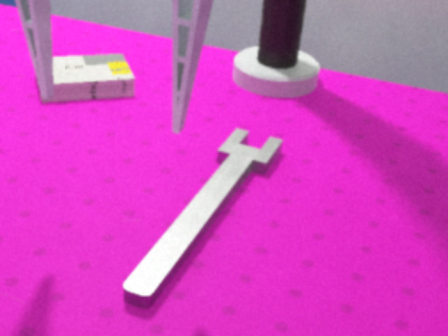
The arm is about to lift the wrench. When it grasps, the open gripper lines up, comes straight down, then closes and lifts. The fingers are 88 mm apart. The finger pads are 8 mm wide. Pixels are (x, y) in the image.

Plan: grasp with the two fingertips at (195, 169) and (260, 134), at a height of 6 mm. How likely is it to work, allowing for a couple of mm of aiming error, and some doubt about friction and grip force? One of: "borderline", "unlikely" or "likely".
borderline
